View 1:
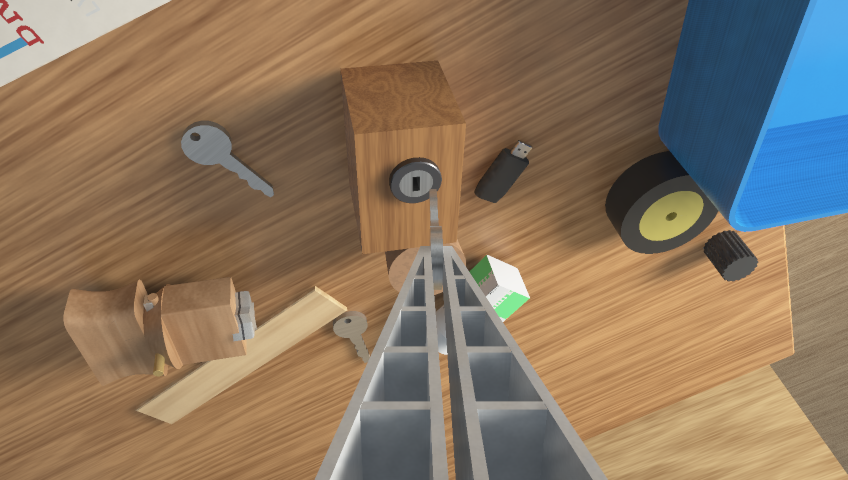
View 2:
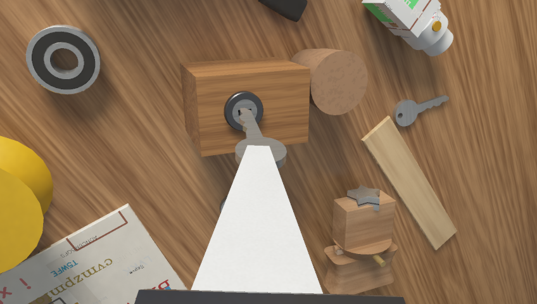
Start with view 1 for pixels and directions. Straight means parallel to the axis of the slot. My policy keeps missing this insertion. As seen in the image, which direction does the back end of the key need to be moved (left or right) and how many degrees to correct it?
Right, 9 degrees
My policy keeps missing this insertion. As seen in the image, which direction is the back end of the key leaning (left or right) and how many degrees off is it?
Left, 9 degrees
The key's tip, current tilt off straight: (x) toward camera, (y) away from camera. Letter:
y
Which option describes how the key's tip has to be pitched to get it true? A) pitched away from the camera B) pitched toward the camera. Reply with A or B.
B
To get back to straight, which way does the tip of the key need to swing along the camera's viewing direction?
Toward the camera
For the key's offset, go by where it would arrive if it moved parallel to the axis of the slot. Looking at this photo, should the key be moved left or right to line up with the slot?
It should be moved left.
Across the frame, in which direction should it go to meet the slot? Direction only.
left
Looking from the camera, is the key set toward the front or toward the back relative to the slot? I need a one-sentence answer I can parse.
It is set toward the front.
